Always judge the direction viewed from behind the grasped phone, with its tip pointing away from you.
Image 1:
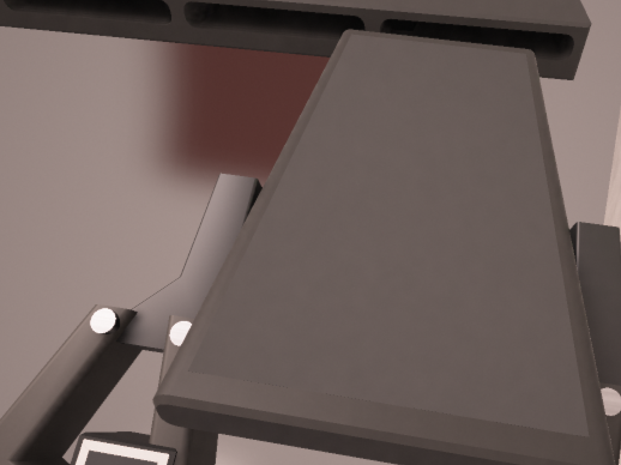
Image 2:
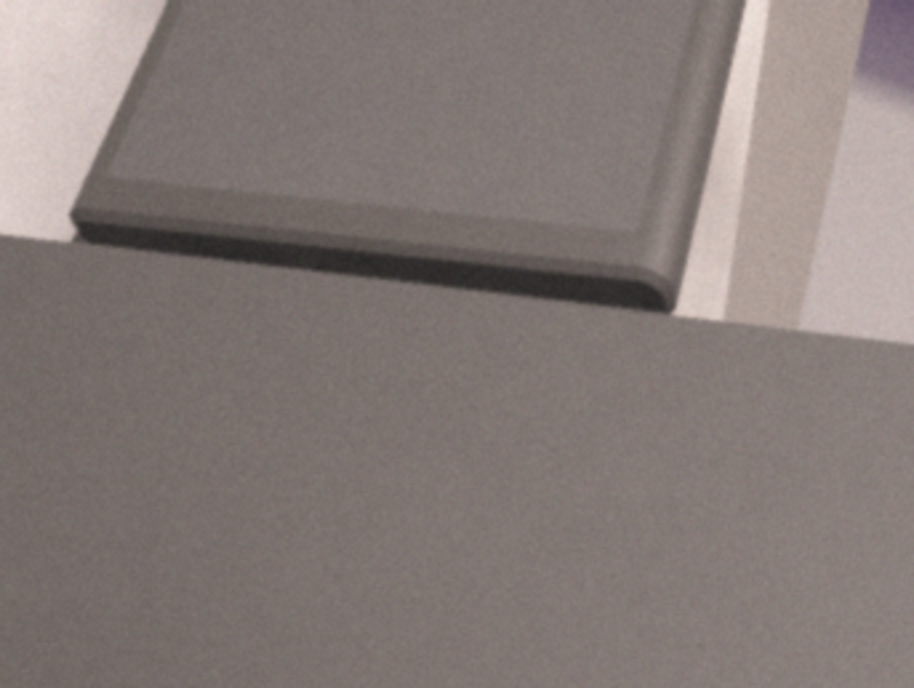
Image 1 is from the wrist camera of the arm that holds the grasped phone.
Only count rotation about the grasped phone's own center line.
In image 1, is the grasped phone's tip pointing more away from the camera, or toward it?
away
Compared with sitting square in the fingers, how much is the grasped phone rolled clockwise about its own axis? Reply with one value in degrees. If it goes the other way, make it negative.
0
